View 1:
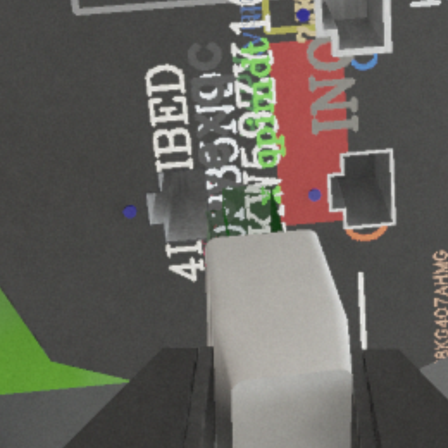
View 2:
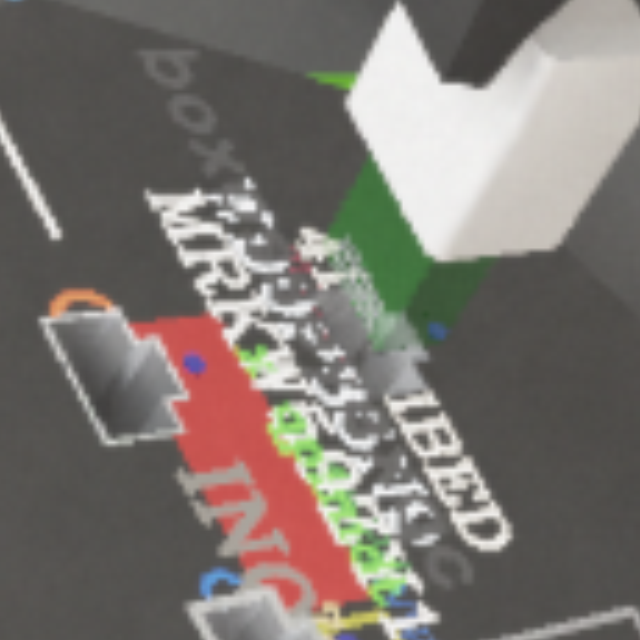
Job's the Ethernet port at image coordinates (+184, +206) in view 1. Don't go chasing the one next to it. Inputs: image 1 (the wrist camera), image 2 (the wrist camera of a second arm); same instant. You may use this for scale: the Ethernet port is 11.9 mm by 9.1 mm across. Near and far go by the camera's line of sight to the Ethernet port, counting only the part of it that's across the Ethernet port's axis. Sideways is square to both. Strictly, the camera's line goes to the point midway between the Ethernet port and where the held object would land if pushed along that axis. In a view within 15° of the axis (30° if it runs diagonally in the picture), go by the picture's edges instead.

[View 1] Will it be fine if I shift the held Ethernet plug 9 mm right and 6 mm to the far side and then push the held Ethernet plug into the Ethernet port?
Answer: Not yet. That move goes the wrong way. Tilt the held Ethernet plug's rear end 6 degrees left, pivoting on its tip. Roll it 4 degrees counterclockwise, as seen from its rear end. Move the held Ethernet plug 9 mm left and 6 mm to the far side. Then push it straight in.
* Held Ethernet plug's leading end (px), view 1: [246, 222]
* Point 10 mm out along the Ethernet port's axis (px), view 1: [180, 242]
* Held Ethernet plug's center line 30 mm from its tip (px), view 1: [282, 392]
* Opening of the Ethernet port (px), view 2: [369, 341]
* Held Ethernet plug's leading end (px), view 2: [380, 296]
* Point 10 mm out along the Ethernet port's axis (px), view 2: [421, 272]
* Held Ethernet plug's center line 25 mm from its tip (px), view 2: [502, 87]
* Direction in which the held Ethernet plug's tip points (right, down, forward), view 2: [-0.39, 0.47, 0.79]
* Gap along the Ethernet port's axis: 14 mm
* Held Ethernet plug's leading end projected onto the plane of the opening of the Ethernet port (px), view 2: [309, 392]
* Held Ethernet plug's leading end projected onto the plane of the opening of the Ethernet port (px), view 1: [245, 174]
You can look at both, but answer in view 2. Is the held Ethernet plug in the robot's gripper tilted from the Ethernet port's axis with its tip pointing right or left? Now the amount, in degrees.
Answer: Right, 4 degrees
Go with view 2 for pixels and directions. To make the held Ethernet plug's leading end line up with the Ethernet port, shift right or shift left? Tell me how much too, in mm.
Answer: Right, 2 mm
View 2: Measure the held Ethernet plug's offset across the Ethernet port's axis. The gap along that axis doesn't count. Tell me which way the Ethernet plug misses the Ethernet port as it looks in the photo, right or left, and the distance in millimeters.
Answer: Left, 2 millimeters
